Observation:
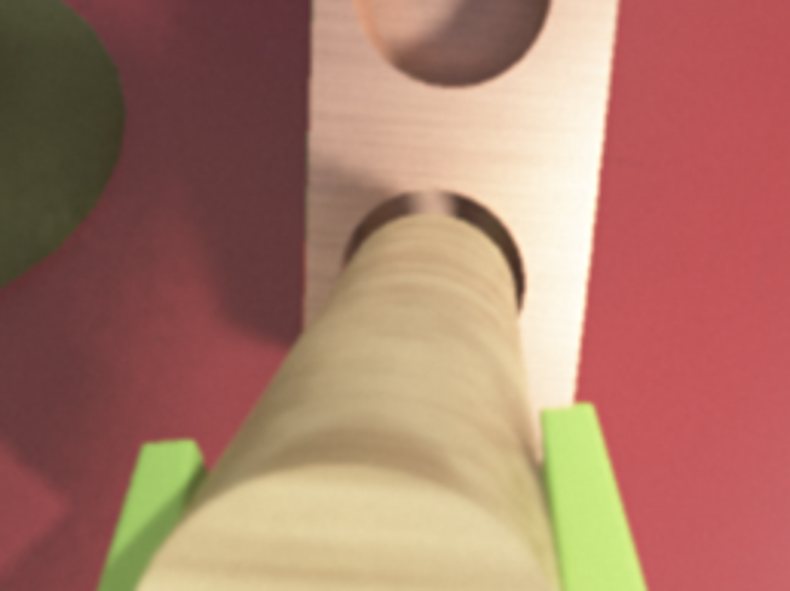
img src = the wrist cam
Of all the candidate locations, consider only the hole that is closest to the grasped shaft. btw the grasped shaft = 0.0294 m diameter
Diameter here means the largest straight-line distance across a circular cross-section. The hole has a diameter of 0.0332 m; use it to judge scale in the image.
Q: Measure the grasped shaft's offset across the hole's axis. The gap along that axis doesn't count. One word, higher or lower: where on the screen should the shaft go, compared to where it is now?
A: higher

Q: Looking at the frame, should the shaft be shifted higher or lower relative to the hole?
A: Higher
